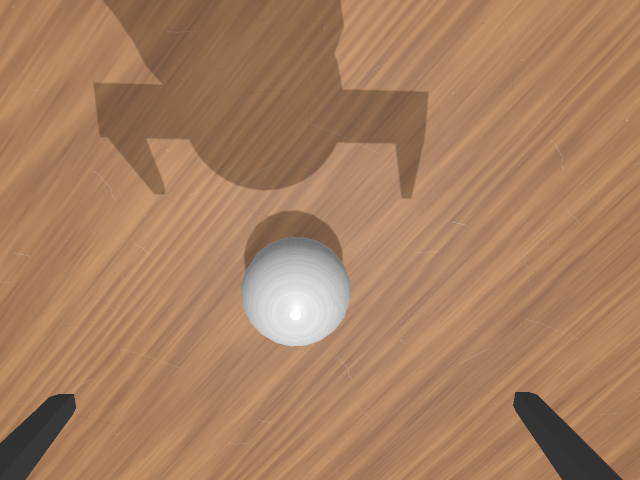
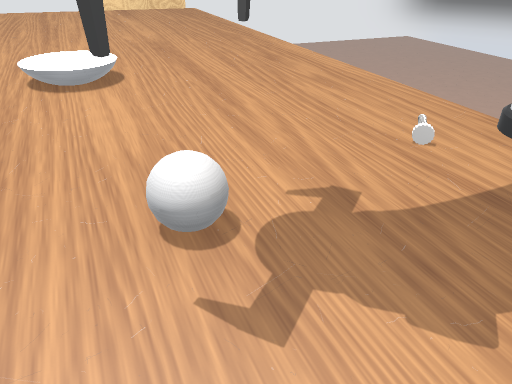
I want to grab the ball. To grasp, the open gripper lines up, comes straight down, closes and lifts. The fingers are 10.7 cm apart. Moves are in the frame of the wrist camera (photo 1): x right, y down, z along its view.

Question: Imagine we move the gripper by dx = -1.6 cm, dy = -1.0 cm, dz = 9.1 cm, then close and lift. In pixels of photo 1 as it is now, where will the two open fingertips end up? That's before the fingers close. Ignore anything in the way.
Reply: [154, 302] and [389, 303]

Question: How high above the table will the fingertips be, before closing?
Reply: 2.2 cm

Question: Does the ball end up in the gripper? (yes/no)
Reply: yes
